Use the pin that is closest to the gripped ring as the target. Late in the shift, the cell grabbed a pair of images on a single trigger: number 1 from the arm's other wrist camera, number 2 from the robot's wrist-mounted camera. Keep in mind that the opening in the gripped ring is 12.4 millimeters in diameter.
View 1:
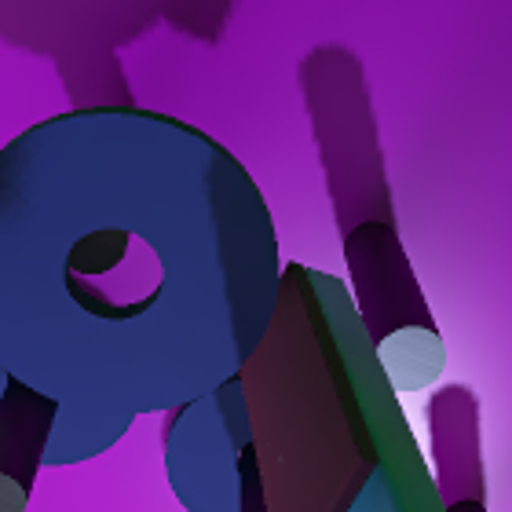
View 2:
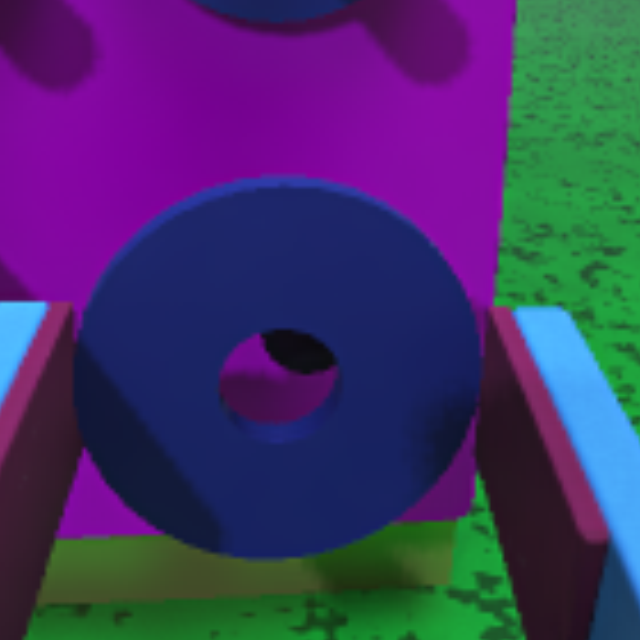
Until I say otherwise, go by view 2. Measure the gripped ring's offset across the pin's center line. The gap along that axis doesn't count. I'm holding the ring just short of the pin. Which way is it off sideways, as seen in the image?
Left.
